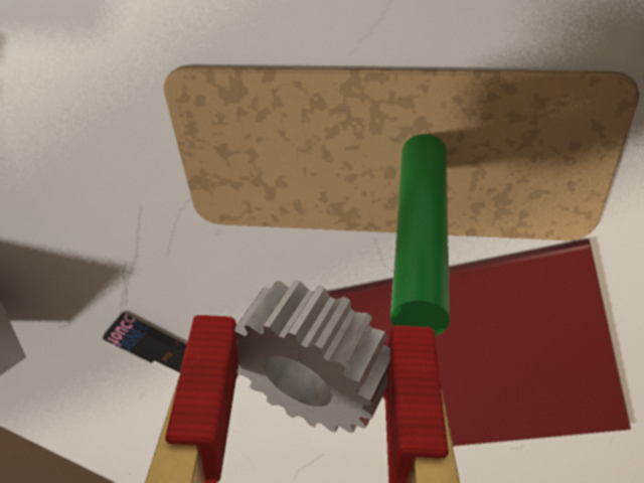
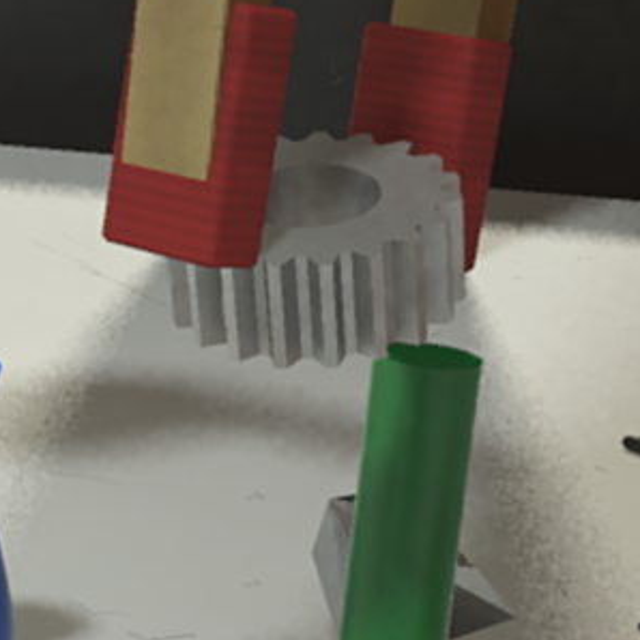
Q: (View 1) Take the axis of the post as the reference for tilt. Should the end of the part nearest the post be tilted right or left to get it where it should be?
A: left
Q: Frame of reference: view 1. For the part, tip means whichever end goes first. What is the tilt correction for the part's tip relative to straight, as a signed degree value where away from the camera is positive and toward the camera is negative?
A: +3°
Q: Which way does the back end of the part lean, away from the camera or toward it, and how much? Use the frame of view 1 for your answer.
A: Away from the camera, 3 degrees.
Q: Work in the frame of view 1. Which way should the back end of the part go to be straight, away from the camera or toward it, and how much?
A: Toward the camera, 3 degrees.
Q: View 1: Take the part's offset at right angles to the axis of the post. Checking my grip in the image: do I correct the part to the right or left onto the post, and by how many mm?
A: Right, 16.1 mm
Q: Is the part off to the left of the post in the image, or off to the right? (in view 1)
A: It's off to the left.
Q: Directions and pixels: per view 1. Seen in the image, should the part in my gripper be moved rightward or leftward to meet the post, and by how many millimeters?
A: Rightward, 16.1 mm
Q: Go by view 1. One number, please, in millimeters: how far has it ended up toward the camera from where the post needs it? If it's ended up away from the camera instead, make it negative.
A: +1.9 mm
